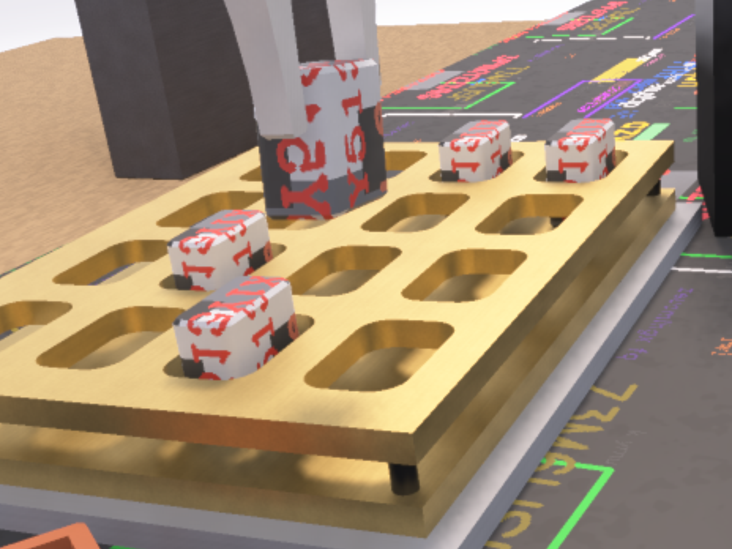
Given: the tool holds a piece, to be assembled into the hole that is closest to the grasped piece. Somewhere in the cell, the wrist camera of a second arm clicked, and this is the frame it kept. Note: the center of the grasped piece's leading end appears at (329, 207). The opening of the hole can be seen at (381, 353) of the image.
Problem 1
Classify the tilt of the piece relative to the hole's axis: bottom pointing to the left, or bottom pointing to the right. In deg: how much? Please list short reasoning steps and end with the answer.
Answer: Bottom at (329, 207)
20 mm back along its center line: (318, 88)
If it were straight, that would be at (311, 90)
The difference has a component of 7.1 px to the right
At about 6.0 px/mm, that's 7.1 / 6.0 = 1.2 mm
Its top leans asin(1.2 / 20) = 3° that way, so its bottom points to the left
Answer: 3° left
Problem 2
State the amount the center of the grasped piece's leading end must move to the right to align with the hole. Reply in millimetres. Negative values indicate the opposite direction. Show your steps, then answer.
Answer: Bottom at (329, 207), hole at (381, 353)
Gap along the axis ≈ 30.1 mm
Pushed straight in, it lands at (353, 366)
Its miss has a component of 29.1 px to the left
Scale that way ≈ 5.38 px/mm
Offset = 29.1 / 5.38 = 5.4 mm
Answer: 5.4
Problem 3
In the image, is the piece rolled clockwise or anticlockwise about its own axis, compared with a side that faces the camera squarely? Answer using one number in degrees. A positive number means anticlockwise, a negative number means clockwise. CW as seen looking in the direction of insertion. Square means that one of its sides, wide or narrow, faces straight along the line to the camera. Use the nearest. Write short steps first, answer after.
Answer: Across its bottom, its midline runs from (299, 207) to (359, 207)
Square to the camera, that would run from (296, 210) to (362, 205)
So it's rolled about 25° clockwise
Answer: -25
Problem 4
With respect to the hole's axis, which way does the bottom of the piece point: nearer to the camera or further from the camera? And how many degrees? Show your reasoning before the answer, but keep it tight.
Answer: Bottom at (329, 207)
20 mm back along its center line: (318, 88)
If it were straight, that would be at (311, 90)
The difference has a component of 2.5 px further from the camera
At about 1.09 px/mm, that's 2.5 / 1.09 = 2.3 mm
Its top leans asin(2.3 / 20) = 7° that way, so its bottom points nearer to the camera
Answer: 7° nearer
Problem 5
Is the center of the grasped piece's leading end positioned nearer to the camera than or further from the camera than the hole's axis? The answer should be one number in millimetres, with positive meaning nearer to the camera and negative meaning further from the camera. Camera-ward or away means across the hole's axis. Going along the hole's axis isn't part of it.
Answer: 4.5
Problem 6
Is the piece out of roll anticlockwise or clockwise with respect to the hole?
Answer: anticlockwise
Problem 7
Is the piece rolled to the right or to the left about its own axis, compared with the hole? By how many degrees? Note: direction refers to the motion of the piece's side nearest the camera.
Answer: 4° right
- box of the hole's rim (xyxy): [303, 319, 453, 391]
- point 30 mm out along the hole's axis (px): (359, 197)
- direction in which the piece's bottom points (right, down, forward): [0.06, 0.94, 0.34]
